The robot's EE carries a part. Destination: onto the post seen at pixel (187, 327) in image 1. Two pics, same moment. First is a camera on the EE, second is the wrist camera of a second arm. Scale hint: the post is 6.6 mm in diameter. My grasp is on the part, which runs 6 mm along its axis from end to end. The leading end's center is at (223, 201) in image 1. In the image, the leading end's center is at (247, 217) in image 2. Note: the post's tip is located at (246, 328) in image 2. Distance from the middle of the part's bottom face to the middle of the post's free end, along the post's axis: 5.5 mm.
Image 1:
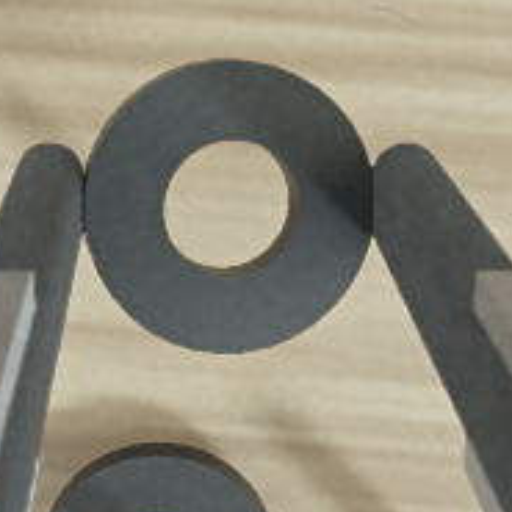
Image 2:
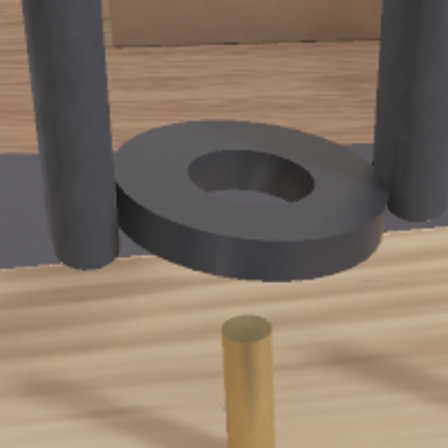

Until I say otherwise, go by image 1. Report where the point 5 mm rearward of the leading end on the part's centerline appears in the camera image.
(231, 208)
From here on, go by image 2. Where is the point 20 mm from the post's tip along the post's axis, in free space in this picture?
(240, 185)
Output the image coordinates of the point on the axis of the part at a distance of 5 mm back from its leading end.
(250, 182)
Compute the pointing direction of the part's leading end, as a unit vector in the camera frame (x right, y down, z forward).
[-0.11, 0.76, 0.64]
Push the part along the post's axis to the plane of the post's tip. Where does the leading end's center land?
(248, 253)
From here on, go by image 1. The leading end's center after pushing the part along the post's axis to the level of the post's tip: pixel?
(221, 194)
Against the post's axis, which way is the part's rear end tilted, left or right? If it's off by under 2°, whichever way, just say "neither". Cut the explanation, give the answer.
right
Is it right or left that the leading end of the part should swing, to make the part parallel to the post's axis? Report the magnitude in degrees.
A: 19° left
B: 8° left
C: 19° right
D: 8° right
D
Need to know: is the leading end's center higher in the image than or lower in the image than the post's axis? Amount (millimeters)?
18.2 mm higher
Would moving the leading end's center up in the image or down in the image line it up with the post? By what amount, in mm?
18.2 mm down
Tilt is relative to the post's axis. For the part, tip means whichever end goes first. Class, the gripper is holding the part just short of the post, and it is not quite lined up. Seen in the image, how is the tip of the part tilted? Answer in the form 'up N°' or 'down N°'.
down 2°
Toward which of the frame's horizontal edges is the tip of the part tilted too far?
Toward the bottom edge
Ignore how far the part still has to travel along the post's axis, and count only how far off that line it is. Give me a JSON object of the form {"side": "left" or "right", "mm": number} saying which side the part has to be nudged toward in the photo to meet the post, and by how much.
{"side": "left", "mm": 4.5}
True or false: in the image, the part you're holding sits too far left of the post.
False
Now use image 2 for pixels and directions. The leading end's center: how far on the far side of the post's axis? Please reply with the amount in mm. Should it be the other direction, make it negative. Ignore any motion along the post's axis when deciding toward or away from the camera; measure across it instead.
18.7
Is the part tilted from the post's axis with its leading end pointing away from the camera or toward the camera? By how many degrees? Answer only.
3° toward
